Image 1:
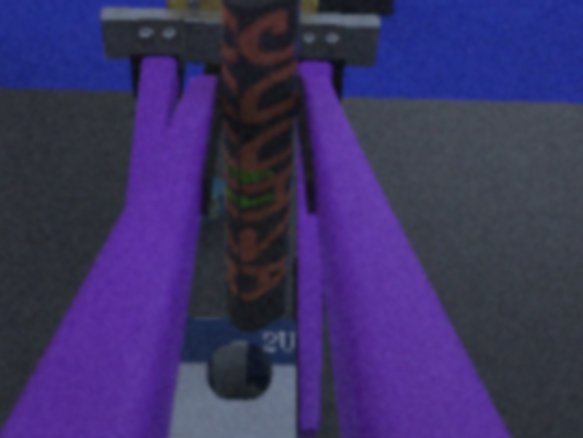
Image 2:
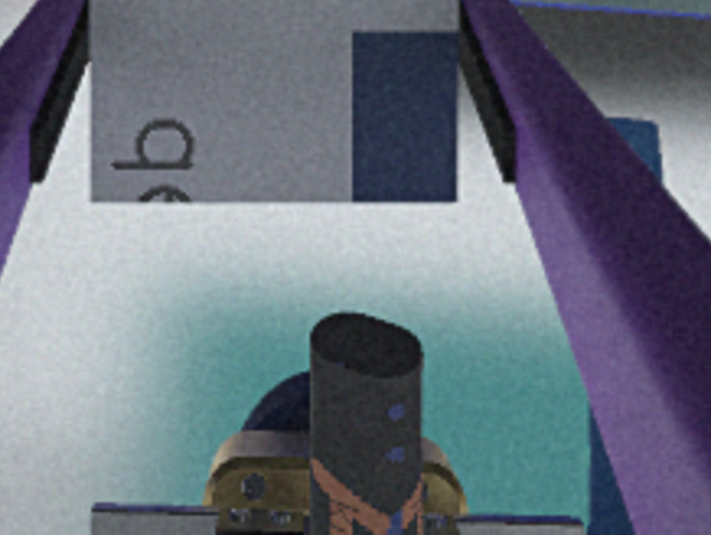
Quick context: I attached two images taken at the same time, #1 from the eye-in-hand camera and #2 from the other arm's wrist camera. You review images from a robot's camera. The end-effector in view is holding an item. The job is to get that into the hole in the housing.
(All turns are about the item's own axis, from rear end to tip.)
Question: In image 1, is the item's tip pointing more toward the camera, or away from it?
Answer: away

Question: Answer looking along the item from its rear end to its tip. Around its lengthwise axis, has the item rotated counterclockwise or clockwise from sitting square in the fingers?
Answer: counterclockwise

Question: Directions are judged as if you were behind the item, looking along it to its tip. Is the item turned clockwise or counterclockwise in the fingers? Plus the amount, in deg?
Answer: 26.1° counterclockwise

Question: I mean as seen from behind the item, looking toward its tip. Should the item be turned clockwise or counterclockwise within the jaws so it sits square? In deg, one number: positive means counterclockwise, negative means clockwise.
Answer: -26.1
